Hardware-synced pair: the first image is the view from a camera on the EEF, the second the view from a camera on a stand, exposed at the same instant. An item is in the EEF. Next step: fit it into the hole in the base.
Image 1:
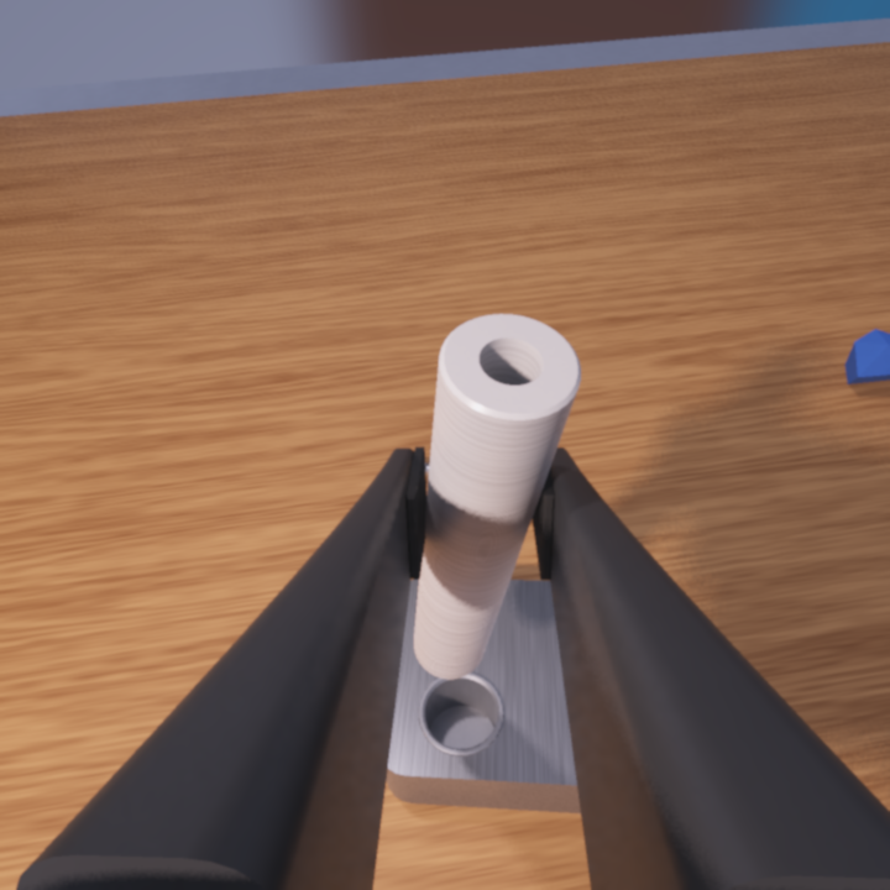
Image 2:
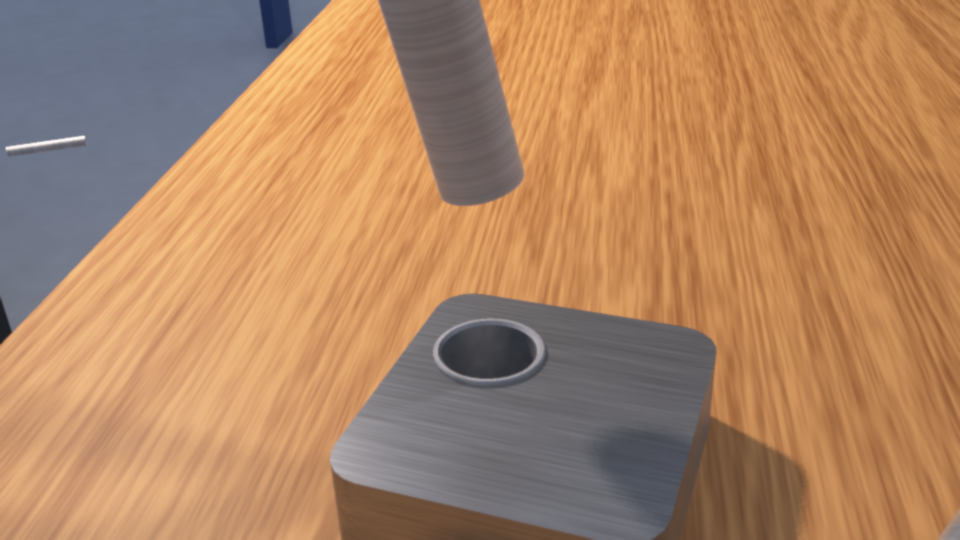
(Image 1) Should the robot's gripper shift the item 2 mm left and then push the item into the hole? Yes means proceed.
No. That move goes the wrong way. Swing the item's top 5.7° left and 11.4° away from the camera, pivoting on its tip. Shift the item 2 mm right. Then push it straight in.
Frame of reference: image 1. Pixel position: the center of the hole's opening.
(460, 710)
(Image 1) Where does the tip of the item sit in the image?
(449, 642)
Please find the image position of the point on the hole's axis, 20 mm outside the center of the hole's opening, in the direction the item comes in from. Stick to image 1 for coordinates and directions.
(459, 681)
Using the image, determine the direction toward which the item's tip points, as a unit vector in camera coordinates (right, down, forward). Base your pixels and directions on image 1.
[-0.07, 0.59, 0.81]
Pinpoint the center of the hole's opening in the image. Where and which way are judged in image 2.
(489, 348)
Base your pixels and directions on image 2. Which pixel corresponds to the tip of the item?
(481, 182)
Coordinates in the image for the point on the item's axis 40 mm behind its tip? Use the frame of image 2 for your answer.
(434, 19)
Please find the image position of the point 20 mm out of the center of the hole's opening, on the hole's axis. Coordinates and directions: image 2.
(486, 280)
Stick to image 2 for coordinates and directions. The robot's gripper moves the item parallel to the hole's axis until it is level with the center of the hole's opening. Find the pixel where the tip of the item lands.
(487, 343)
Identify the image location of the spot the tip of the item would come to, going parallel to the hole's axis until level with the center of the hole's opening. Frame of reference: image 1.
(454, 713)
